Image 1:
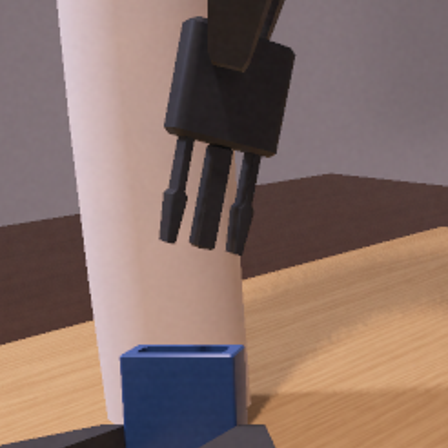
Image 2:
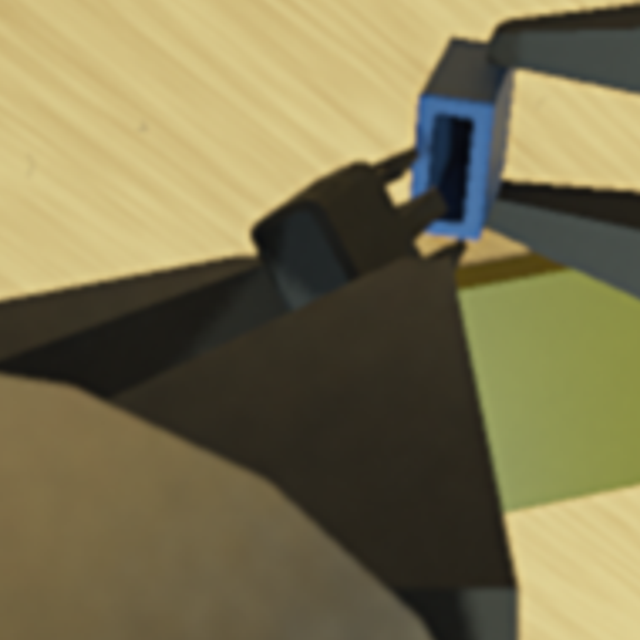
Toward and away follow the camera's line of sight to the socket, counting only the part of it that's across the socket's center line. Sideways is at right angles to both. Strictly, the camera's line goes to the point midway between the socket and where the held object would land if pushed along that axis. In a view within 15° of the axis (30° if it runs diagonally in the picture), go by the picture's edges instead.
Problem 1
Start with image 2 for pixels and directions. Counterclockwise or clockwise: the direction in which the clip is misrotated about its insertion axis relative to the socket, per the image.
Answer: counterclockwise
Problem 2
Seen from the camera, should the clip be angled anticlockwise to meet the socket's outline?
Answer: No
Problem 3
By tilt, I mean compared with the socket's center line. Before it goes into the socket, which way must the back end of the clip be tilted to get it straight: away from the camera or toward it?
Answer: The back end must be tilted 11° away from the camera.
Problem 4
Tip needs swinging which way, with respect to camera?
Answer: Toward the camera.
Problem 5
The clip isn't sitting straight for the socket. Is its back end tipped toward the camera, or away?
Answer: Toward
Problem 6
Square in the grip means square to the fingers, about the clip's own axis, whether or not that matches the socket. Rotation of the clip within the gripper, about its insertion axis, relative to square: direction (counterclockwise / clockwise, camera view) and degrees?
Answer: counterclockwise, 26°
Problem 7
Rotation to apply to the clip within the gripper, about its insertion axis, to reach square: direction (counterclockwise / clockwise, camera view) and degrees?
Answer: clockwise, 26°
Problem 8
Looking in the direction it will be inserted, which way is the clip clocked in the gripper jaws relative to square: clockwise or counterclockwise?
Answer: Counterclockwise
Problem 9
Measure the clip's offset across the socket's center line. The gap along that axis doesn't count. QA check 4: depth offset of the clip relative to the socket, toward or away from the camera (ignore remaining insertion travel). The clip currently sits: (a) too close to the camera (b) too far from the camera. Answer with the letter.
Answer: a
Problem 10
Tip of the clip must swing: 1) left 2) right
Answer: 1
